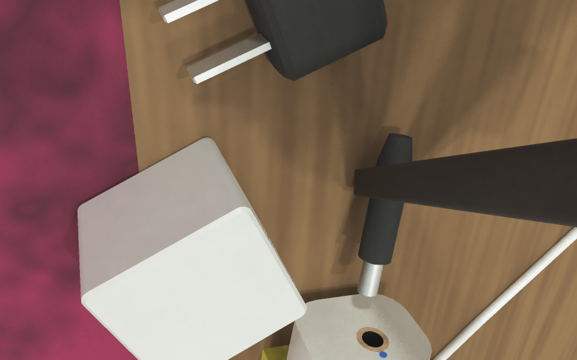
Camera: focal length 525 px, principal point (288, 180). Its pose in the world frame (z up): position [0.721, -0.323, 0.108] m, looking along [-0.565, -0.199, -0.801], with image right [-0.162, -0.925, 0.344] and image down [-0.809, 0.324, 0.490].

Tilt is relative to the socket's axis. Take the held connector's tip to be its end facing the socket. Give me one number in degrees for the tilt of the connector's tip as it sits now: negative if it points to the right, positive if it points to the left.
-4°
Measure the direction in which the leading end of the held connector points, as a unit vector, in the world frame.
[-0.89, 0.40, 0.22]
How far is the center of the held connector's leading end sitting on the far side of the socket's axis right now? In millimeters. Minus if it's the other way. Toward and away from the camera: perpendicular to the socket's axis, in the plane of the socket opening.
6.0
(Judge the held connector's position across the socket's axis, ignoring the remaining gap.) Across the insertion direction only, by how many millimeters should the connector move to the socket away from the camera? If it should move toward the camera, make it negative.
-6.0 mm
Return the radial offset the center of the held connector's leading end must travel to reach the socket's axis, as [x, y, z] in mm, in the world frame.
[0.0, 0.0, 7.8]
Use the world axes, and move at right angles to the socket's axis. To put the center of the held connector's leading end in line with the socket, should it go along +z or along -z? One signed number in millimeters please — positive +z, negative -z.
7.8
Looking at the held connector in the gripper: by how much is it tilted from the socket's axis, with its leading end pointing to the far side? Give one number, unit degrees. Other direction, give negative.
-13
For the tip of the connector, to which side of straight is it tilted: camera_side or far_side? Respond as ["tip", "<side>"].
["tip", "camera_side"]
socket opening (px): (372, 339)
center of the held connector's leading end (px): (366, 294)
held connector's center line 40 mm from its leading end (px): (396, 153)
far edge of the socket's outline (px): (374, 332)
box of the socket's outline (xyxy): [361, 331, 383, 347]
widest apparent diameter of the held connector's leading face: 14 px
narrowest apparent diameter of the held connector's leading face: 6 px
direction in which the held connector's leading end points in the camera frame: [-0.16, 0.96, 0.25]
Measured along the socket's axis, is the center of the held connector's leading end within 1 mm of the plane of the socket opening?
no
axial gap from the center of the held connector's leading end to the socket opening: 9.0 mm
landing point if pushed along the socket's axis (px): (359, 319)
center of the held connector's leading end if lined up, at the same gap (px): (380, 314)
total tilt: 14°
